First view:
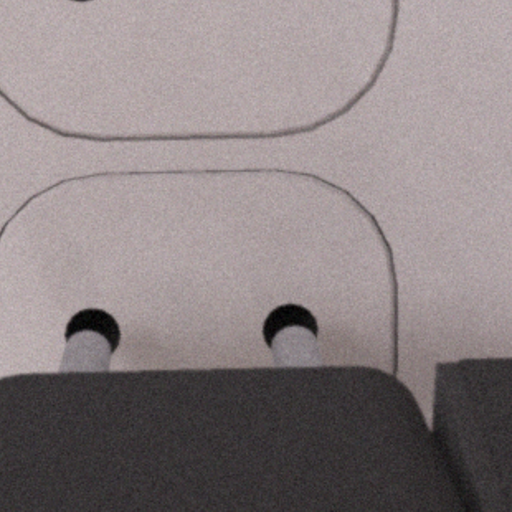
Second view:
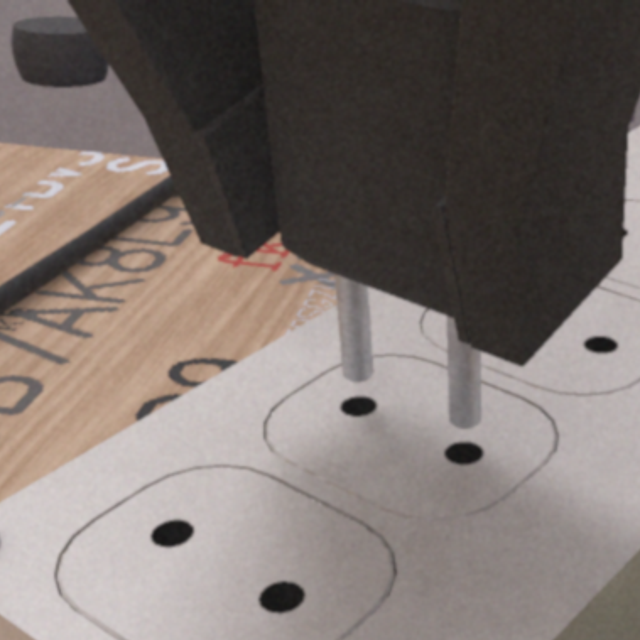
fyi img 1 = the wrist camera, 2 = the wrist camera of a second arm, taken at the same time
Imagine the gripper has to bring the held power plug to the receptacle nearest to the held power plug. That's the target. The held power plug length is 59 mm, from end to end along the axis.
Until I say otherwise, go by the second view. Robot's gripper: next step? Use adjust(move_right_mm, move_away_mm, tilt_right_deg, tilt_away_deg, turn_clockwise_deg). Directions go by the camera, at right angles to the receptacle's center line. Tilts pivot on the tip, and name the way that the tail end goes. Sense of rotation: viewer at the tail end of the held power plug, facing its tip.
adjust(-0.3, -0.3, 0, 0, 0)
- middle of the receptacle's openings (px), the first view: x=191, y=332
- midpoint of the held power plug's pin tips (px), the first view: x=191, y=349
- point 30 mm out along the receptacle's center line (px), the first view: x=192, y=499
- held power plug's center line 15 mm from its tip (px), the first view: x=192, y=426
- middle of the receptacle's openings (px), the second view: x=409, y=428
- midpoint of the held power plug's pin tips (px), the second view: x=410, y=398
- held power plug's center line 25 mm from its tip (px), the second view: x=402, y=232
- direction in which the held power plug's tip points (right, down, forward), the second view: [0.02, 0.82, 0.57]
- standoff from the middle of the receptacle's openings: 5 mm
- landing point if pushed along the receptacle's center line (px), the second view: x=411, y=427
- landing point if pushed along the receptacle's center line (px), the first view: x=191, y=328
